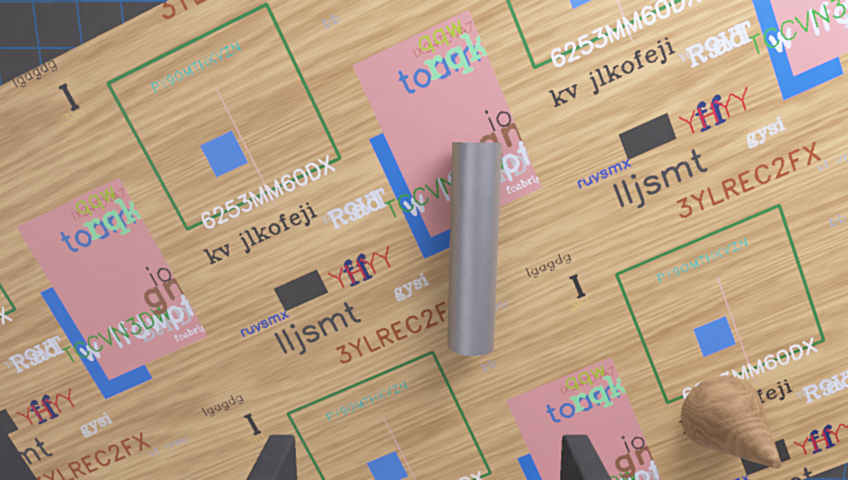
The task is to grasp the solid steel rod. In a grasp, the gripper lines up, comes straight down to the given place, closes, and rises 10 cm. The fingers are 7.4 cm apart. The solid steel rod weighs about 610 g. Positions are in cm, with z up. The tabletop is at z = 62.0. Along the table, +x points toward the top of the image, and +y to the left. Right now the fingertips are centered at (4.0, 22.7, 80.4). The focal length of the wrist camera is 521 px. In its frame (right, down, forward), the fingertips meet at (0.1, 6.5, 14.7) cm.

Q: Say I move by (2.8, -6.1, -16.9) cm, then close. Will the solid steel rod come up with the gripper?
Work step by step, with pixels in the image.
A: Open fingertips: (468, 249) and (593, 249)
Their height above the table: 1.5 cm
Way in: a finger hits the solid steel rod at (468, 270).
Answer: No.

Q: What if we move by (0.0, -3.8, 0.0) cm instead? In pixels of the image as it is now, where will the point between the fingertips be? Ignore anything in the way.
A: (564, 470)
